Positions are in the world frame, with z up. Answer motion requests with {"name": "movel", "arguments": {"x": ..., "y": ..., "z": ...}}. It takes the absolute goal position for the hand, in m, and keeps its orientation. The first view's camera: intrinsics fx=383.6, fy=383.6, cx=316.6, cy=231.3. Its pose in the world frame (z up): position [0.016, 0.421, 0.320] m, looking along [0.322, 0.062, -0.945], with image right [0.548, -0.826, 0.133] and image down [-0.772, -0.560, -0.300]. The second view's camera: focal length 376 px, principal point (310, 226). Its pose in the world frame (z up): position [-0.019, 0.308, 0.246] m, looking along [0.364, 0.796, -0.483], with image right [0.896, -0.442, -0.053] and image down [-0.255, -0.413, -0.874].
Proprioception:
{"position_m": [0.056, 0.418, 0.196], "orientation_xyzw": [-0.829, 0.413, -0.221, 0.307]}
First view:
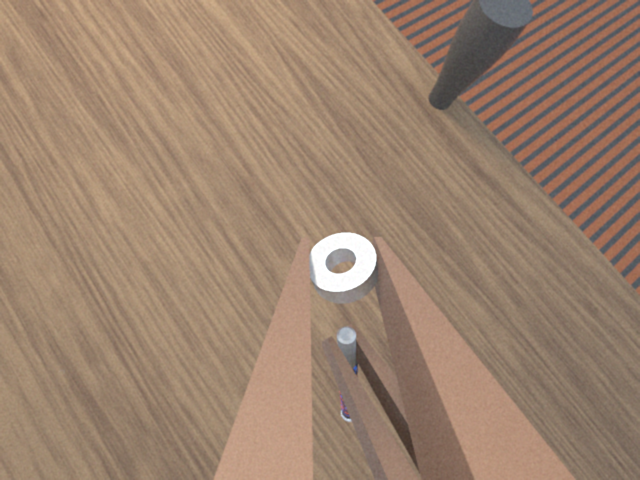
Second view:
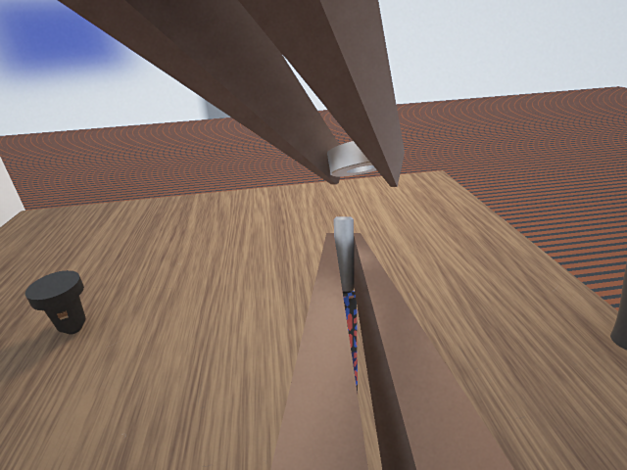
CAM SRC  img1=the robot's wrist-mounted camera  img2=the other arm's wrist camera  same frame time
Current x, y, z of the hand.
[0.056, 0.418, 0.196]
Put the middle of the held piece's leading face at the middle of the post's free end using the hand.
{"name": "movel", "arguments": {"x": 0.042, "y": 0.406, "z": 0.186}}
